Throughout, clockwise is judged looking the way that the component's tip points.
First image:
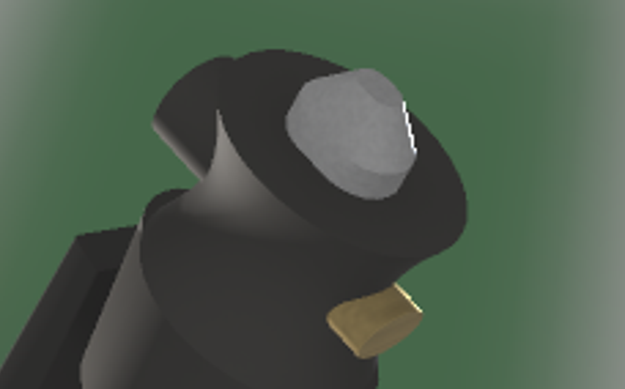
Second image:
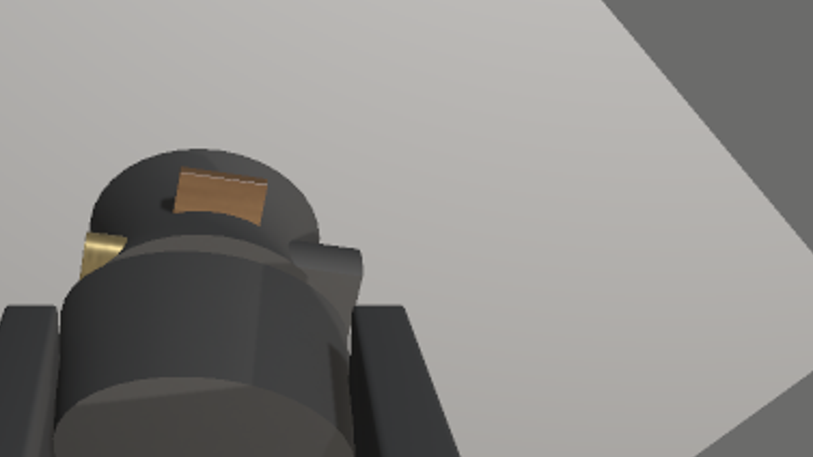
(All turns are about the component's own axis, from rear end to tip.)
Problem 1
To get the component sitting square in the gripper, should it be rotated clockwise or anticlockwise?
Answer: Anticlockwise
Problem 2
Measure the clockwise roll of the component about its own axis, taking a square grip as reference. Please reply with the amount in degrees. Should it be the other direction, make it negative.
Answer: 9
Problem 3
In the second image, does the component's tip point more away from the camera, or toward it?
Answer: Away
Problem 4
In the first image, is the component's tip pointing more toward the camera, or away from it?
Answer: Toward
